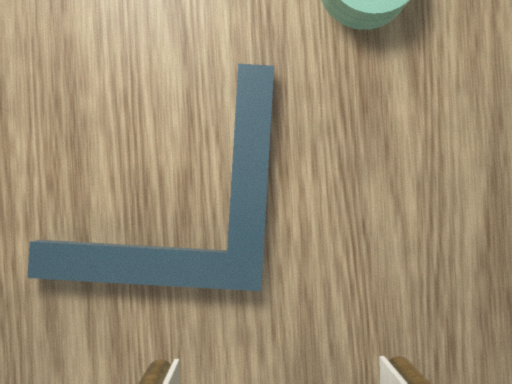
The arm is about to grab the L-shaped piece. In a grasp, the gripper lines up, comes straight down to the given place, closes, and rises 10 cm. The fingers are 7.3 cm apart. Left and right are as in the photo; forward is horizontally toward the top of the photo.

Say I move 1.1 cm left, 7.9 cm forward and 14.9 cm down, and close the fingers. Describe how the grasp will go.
It's held firmly, and lifts cleanly.

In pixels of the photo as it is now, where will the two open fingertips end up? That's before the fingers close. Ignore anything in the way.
[199, 179] and [302, 178]

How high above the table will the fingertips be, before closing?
0.6 cm
